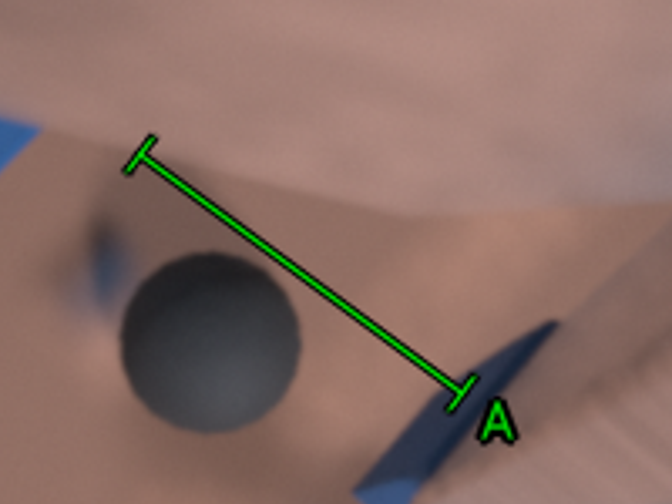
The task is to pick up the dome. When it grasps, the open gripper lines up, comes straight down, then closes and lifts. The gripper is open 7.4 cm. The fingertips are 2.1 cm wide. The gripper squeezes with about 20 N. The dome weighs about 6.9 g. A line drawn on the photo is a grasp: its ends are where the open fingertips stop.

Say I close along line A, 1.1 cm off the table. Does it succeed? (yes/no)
no
